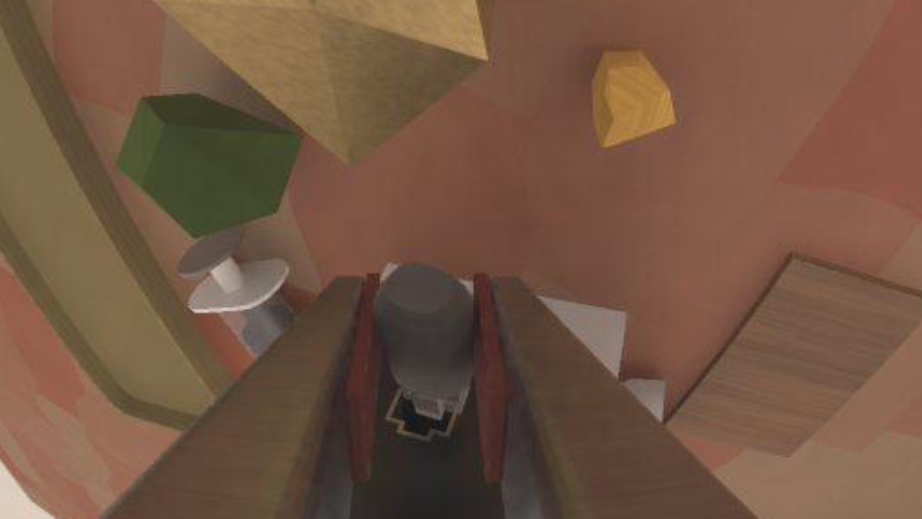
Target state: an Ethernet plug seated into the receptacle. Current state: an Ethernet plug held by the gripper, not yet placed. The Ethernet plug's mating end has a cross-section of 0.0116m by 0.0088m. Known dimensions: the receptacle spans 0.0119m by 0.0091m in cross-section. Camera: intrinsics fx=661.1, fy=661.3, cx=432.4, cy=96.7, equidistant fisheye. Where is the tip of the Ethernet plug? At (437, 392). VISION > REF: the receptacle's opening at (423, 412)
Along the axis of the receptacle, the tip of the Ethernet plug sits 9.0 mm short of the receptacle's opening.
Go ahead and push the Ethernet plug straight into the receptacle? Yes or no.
No. Tilt the Ethernet plug's tail end 4° right and 16° to the far side, pivoting on its tip. Move the Ethernet plug 2.9 mm left and 1.0 mm to the far side. Then slide it straight in.

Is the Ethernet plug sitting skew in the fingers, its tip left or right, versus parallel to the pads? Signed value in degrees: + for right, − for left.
4

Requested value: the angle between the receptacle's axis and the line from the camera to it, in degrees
33

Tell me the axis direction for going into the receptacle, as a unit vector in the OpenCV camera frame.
[-0.01, 0.87, 0.50]

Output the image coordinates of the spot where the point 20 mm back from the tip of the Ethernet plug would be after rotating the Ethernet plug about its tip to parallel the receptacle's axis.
(438, 329)

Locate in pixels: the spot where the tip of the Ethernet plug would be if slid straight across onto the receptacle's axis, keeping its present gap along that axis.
(422, 388)

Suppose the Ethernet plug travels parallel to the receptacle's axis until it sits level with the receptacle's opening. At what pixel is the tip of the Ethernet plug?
(437, 416)
